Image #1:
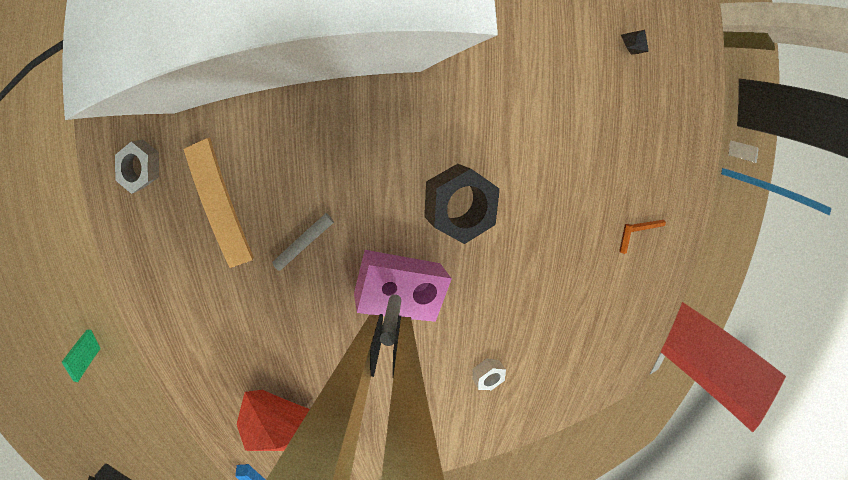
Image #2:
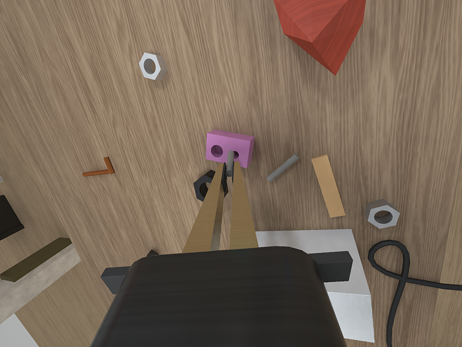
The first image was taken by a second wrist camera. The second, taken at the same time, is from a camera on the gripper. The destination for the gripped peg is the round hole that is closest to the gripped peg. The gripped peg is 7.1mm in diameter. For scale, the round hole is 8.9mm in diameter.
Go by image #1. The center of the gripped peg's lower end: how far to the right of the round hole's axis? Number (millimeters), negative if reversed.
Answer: +0.7
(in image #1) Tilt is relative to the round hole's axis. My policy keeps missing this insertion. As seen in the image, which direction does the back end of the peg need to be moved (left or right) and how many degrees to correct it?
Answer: Right, 12 degrees
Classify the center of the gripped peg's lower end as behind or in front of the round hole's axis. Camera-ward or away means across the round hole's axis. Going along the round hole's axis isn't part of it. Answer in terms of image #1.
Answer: behind
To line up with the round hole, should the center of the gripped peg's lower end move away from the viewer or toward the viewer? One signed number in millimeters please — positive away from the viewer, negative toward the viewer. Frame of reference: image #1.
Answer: -4.4
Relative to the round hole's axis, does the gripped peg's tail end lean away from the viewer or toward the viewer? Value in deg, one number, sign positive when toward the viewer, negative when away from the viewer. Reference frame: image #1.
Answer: +14
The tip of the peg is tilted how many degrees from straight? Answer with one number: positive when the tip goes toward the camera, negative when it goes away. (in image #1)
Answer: -14°
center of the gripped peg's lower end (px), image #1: [395, 300]
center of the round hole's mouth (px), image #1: [389, 288]
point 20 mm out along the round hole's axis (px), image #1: [396, 307]
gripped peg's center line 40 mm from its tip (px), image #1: [388, 334]
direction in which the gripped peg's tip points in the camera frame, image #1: [-0.01, -0.20, 0.98]
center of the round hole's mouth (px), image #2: [235, 155]
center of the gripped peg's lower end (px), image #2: [231, 153]
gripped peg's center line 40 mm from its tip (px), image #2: [229, 171]
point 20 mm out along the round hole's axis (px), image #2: [229, 160]
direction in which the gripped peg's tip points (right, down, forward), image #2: [0.03, -0.50, 0.87]
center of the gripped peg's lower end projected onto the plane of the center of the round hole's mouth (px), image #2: [232, 151]
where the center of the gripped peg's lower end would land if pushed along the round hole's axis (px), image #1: [392, 294]
